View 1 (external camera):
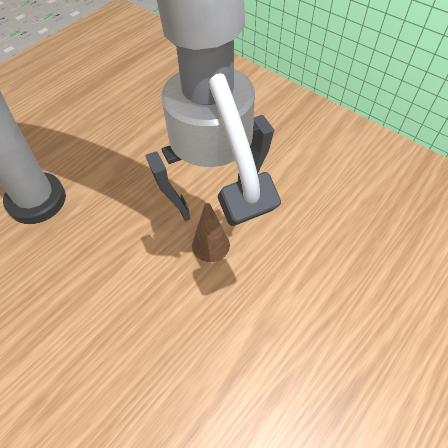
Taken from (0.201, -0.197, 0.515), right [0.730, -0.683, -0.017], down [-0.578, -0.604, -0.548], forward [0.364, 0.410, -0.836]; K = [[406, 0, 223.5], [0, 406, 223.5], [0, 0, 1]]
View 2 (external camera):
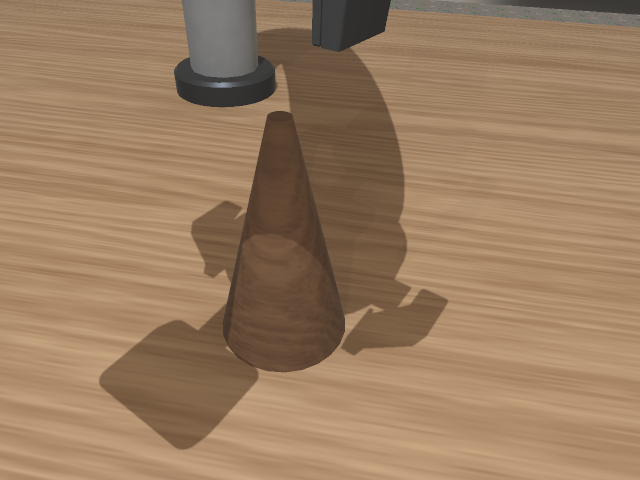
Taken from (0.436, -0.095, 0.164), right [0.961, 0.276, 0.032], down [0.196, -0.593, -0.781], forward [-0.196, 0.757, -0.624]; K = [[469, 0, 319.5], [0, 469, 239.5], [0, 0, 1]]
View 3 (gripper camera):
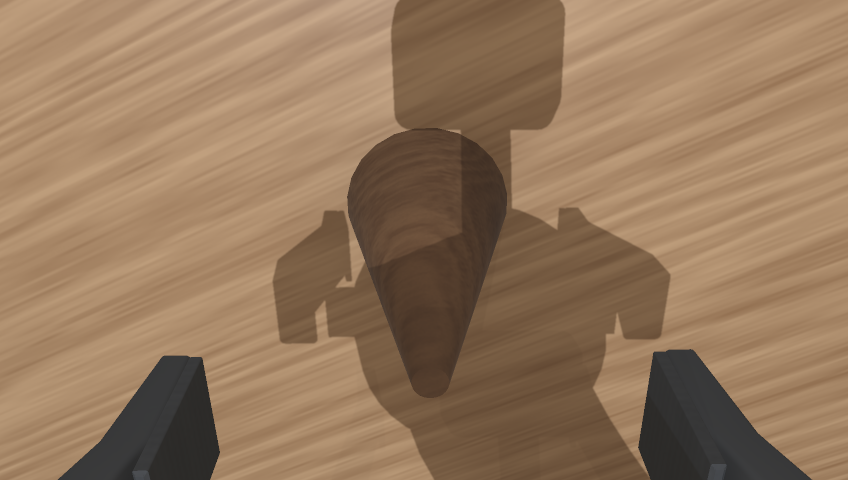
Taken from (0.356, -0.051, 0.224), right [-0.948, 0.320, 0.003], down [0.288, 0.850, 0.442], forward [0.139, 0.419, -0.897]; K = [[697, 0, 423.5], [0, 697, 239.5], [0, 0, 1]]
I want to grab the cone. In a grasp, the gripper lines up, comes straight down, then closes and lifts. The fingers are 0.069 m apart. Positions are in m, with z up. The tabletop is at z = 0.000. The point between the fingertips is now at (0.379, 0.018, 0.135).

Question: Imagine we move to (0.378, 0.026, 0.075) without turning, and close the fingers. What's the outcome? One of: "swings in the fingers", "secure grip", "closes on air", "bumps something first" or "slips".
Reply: slips
